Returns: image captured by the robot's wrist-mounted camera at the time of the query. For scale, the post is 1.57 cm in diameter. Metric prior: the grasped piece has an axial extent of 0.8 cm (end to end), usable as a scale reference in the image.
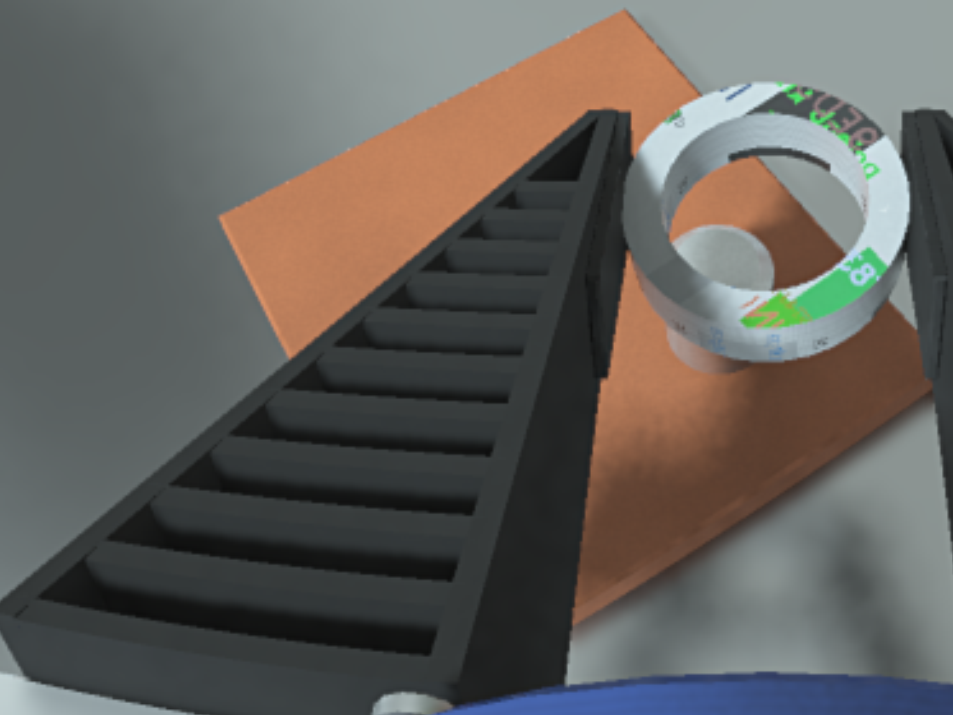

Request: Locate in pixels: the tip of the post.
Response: (716, 264)

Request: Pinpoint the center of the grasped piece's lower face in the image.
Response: (768, 238)

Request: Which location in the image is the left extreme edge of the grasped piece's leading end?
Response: (631, 244)

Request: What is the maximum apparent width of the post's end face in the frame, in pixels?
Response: 86

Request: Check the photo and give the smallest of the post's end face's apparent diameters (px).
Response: 72

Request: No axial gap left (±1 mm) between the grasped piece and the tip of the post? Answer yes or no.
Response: No

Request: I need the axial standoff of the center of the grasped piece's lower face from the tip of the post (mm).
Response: 29.9

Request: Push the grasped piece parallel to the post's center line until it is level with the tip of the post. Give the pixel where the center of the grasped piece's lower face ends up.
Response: (768, 360)

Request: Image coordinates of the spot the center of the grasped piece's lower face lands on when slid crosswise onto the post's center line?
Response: (708, 132)

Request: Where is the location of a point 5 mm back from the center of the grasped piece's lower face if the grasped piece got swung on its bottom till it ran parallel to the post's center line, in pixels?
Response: (768, 213)

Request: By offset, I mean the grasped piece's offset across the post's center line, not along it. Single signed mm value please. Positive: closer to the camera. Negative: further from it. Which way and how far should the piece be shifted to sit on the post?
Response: -14.9

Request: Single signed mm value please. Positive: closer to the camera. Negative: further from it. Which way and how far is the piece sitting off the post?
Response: 14.9

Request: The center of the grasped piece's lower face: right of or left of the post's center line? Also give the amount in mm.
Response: 6.4 mm right

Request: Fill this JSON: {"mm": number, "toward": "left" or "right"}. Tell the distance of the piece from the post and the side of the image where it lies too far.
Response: {"mm": 6.4, "toward": "right"}

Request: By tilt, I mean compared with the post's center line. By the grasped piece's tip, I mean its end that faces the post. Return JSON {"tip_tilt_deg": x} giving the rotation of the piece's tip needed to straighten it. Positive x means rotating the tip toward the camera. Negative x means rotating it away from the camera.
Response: {"tip_tilt_deg": 3}

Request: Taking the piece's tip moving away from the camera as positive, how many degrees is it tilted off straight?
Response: 3°
